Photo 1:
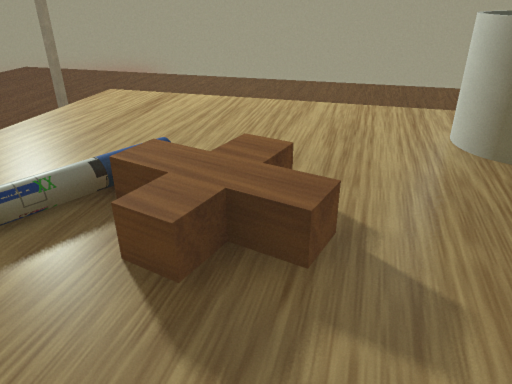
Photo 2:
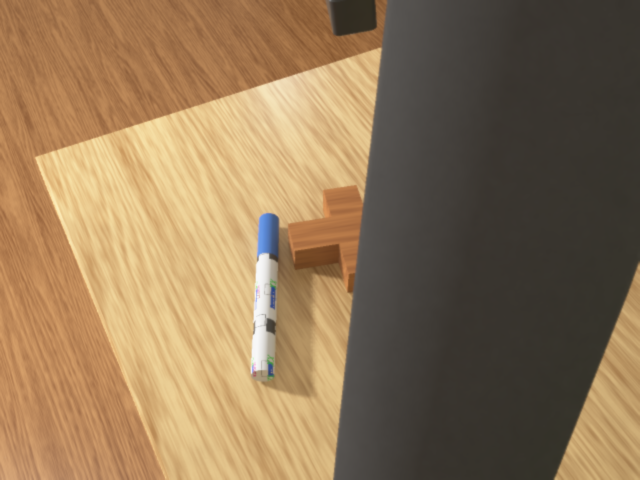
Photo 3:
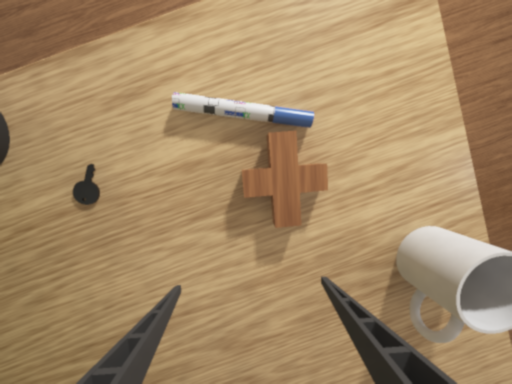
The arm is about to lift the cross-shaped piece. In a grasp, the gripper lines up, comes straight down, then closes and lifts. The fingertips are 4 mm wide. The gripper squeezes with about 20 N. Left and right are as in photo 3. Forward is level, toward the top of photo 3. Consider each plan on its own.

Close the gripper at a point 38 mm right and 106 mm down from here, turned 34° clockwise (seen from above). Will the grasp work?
No.

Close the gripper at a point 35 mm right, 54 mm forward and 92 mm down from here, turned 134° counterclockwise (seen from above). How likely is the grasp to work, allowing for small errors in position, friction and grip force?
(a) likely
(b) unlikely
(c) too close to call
b

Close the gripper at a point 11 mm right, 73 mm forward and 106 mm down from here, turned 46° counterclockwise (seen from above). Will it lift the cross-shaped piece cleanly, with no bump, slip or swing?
No.

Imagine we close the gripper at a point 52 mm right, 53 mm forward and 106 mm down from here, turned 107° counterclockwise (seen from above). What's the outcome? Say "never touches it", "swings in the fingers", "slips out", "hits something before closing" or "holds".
hits something before closing

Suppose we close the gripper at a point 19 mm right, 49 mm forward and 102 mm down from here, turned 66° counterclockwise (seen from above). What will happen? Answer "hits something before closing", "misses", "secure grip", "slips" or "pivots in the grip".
hits something before closing

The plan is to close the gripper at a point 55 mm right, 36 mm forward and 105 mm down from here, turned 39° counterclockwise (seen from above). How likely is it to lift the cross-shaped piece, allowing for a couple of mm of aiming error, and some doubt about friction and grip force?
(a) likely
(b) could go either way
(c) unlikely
b
